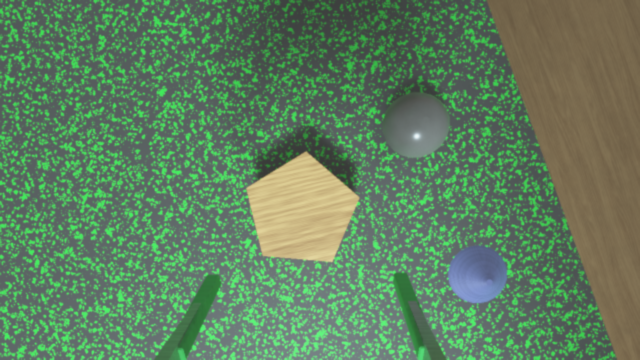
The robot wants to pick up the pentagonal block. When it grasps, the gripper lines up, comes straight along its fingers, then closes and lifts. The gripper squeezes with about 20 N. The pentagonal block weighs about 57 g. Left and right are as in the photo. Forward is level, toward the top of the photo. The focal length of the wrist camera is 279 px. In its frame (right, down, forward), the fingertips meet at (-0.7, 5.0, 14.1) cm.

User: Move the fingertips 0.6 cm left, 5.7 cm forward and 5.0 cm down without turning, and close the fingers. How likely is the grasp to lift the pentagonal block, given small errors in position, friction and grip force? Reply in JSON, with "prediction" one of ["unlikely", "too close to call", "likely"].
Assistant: {"prediction": "unlikely"}

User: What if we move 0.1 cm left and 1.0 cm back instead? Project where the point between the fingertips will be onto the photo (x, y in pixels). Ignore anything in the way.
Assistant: (305, 297)

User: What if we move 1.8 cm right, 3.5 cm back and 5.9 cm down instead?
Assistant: (336, 294)
